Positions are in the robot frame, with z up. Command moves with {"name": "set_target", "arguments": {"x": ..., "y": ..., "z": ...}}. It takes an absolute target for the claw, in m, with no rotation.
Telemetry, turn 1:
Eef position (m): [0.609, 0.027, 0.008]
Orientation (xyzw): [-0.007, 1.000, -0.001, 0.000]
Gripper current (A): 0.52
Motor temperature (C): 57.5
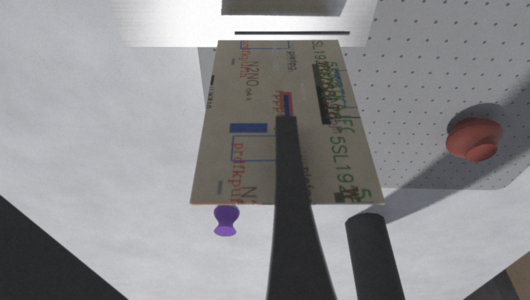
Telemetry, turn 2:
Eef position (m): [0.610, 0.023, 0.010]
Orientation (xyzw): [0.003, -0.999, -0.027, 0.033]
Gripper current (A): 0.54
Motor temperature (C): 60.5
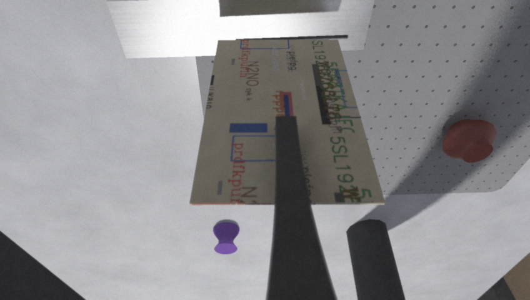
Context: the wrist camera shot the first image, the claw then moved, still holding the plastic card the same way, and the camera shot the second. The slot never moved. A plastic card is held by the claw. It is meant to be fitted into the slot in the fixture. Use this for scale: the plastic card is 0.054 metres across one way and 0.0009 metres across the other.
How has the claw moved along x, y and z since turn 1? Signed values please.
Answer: [0.001, -0.004, 0.002]

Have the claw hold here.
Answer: {"name": "set_target", "arguments": {"x": 0.610, "y": 0.023, "z": 0.010}}

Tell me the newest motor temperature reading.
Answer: 60.5 C
